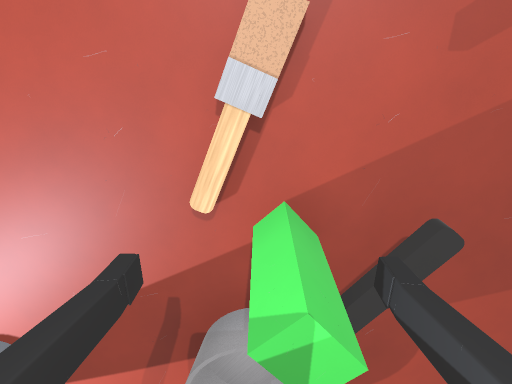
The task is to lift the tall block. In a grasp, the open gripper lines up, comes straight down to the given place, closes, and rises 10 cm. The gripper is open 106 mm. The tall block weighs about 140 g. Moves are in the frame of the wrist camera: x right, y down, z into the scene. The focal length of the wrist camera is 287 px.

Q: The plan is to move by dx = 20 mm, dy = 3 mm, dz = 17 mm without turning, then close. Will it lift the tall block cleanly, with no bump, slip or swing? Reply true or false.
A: false

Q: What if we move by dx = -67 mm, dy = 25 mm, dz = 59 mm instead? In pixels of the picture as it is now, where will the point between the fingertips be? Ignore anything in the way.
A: (155, 283)

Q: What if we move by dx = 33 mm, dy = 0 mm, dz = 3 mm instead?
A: (329, 268)

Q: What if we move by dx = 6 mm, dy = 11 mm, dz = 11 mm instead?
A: (269, 286)

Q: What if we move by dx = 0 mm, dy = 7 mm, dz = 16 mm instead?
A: (257, 275)

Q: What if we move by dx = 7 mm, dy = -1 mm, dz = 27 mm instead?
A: (270, 255)

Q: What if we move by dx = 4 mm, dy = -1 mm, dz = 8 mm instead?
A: (267, 263)

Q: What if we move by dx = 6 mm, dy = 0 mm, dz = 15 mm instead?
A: (269, 261)
